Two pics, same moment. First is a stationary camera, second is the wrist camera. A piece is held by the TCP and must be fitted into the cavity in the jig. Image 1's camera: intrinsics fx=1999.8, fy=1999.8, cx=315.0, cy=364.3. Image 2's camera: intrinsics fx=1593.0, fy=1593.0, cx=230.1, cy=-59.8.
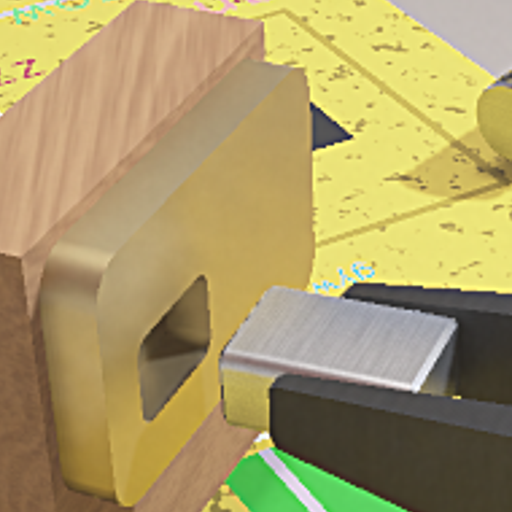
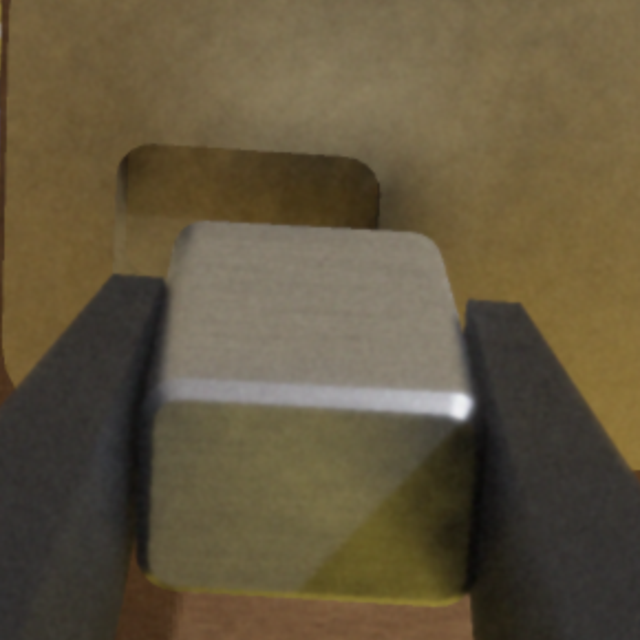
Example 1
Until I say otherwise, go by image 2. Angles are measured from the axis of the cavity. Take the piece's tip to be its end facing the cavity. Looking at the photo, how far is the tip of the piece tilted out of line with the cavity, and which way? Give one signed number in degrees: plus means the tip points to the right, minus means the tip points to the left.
-2°
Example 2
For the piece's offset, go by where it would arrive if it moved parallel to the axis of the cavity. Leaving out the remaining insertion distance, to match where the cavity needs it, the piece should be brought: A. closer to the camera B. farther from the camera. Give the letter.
A
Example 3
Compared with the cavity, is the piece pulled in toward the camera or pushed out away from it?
Pushed out
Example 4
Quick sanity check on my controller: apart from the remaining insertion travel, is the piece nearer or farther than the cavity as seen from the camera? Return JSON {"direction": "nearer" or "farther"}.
{"direction": "farther"}
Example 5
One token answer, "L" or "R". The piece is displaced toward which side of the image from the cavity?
R
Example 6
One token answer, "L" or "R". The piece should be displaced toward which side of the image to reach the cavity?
L
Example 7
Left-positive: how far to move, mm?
5.8 mm
